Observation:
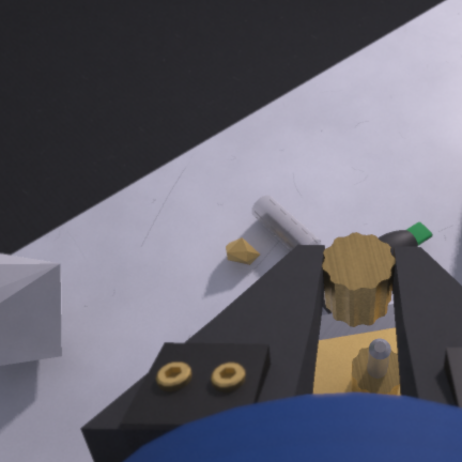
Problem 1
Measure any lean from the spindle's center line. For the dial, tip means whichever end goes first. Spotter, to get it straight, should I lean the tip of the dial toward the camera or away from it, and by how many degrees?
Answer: Away from the camera, 5°
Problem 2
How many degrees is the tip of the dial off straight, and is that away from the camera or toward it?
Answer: 5°, toward the camera
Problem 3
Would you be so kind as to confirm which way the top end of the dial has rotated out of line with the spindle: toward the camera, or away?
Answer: Away
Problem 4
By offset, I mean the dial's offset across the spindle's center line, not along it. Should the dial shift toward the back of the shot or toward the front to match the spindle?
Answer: Toward the front
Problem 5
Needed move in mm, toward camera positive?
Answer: 3.6 mm
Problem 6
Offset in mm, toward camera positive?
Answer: -3.6 mm
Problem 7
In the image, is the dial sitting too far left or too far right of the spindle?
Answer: Left
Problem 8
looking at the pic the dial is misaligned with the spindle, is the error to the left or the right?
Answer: to the left
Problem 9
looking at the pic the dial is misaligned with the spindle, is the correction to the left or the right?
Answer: to the right
